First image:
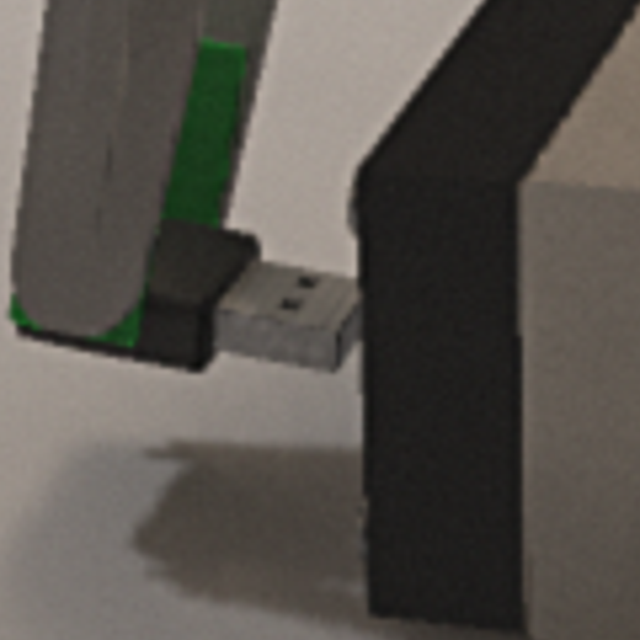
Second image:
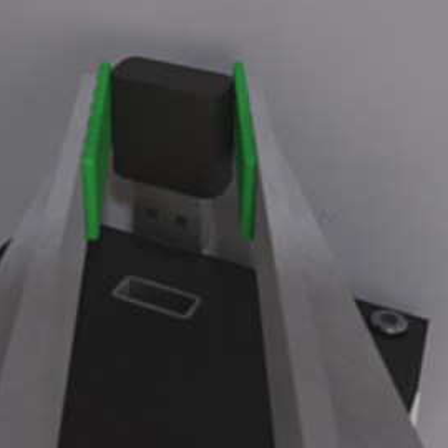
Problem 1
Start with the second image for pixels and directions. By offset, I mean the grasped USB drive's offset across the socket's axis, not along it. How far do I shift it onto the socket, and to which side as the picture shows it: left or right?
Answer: 2 mm to the left
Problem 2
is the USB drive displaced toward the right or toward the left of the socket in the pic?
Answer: toward the right
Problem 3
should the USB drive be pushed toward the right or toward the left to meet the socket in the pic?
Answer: toward the left
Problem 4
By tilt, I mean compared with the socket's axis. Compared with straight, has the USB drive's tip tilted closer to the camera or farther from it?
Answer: Farther from the camera.
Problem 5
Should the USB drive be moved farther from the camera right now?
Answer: No
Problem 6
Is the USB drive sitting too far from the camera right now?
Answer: Yes
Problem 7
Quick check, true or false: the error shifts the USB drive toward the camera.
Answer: False
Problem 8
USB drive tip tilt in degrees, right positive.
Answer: 3
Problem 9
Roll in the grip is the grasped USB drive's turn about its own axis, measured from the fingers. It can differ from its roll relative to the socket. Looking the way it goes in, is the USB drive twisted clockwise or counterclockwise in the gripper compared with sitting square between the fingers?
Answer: It's twisted clockwise in the gripper.
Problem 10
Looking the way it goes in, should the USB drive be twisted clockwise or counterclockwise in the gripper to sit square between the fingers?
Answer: It should be twisted counterclockwise in the gripper.
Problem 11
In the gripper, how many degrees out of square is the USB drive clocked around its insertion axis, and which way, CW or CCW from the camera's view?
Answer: 25° CW
